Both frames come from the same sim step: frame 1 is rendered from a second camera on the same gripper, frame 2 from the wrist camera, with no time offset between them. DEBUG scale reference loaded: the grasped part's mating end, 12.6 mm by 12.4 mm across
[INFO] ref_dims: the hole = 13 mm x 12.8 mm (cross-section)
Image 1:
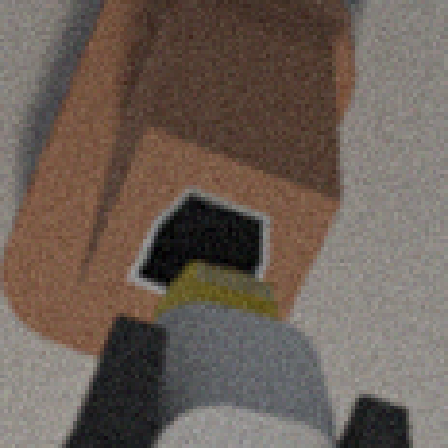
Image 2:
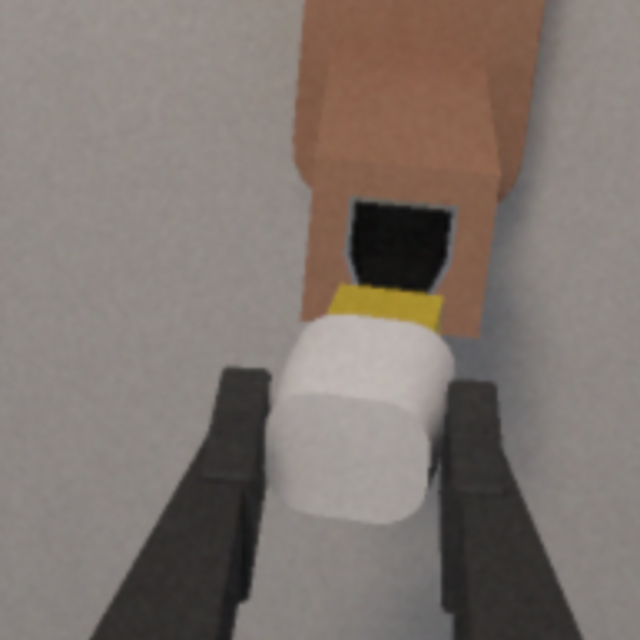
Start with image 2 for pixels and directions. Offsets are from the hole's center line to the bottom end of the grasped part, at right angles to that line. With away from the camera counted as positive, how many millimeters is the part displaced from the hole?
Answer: 2 mm

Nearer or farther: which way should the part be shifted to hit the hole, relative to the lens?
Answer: Nearer

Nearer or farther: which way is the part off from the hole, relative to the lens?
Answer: Farther

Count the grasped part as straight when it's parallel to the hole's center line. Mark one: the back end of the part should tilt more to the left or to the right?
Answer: right

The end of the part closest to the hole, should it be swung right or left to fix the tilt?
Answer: It should be swung left.

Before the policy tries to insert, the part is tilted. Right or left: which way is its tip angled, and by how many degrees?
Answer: Right, 8 degrees

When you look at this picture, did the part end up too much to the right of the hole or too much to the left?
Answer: left

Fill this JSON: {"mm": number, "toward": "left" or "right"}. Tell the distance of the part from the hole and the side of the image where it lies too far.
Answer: {"mm": 1, "toward": "left"}

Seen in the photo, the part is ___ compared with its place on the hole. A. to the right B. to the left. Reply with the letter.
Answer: B
